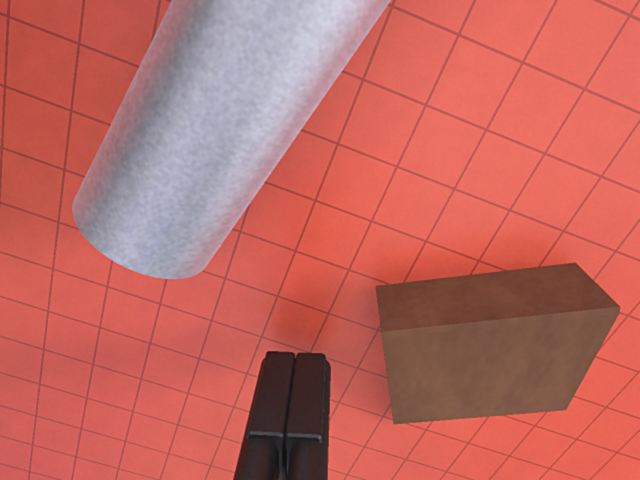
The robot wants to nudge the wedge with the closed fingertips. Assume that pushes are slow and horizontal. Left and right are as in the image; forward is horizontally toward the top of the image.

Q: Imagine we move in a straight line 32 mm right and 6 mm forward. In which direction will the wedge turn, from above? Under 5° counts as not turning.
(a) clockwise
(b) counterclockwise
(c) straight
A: c

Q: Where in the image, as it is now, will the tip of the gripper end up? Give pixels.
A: [402, 364]
